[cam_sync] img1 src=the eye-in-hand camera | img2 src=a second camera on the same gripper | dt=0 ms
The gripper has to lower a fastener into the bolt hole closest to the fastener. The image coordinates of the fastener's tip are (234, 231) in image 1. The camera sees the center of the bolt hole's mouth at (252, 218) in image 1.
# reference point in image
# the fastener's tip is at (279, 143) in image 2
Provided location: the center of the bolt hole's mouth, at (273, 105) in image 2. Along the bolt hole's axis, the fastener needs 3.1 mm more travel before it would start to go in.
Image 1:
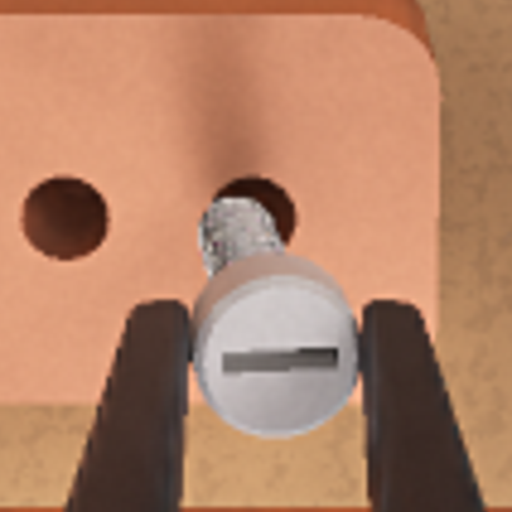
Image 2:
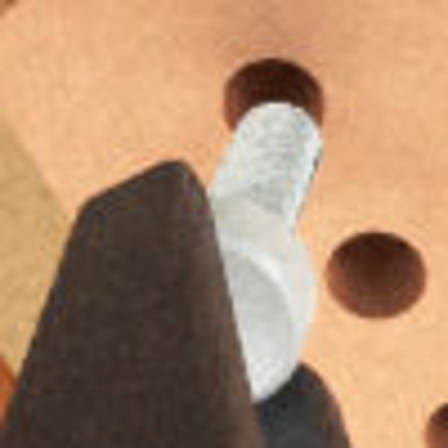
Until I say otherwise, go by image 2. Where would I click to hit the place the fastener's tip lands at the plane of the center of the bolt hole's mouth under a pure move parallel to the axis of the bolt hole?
(281, 121)
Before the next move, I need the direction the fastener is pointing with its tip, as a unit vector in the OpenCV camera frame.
[0.18, -0.30, 0.94]
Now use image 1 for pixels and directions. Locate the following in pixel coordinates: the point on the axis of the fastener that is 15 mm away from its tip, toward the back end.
(258, 298)
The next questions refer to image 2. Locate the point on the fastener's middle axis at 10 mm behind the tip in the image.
(253, 204)
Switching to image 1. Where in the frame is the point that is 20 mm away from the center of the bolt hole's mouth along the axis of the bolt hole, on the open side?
(249, 318)
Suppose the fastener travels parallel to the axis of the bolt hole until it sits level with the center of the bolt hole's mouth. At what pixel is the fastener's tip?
(235, 218)
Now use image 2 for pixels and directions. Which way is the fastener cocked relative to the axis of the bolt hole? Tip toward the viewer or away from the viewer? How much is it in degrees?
5 degrees away
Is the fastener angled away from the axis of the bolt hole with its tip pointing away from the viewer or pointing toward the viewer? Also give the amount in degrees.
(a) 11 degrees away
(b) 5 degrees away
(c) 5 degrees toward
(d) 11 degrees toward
b
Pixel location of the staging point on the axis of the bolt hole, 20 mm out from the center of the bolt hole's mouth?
(252, 258)
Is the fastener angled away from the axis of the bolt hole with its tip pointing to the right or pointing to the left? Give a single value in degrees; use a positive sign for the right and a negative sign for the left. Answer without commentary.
6
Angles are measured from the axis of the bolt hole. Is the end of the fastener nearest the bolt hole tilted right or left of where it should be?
right
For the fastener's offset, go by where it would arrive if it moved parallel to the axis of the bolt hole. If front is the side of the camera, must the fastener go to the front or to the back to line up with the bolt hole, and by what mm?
To the front, 1 mm.
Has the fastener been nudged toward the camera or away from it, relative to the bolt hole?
Away from it
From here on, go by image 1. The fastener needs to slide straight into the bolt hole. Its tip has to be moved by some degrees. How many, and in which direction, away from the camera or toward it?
3 degrees, toward the camera.
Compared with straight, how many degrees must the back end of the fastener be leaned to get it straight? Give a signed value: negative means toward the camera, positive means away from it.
+3°
